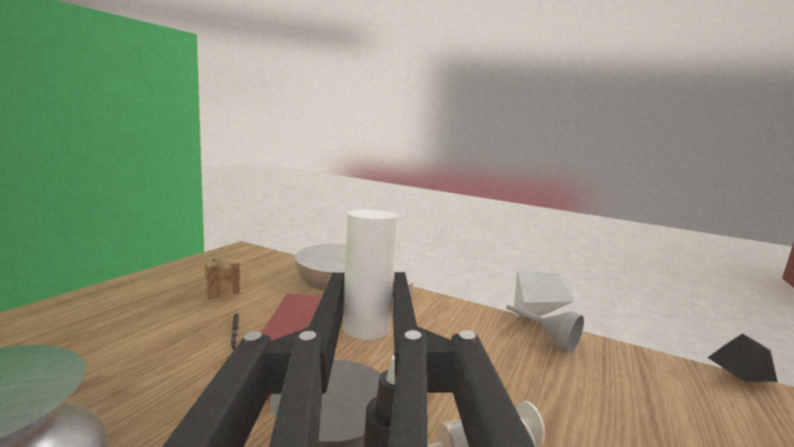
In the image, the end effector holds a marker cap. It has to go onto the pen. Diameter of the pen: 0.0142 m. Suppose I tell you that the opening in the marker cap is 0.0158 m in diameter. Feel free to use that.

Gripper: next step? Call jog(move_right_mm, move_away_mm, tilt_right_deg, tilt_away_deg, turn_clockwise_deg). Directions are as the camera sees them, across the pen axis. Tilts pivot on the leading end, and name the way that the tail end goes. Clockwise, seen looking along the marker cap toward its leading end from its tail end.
jog(12.8, -4.4, 1, -4, 0)
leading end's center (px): (366, 328)
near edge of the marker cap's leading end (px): (364, 339)
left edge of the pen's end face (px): (391, 357)
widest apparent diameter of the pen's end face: 11 px
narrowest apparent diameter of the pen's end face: 6 px
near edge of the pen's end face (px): (397, 360)
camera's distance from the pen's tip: 17.0 cm
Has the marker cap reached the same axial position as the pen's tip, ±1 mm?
no
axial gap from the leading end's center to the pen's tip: 9 mm
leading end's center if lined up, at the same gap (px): (399, 337)
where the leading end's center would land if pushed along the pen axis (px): (365, 348)
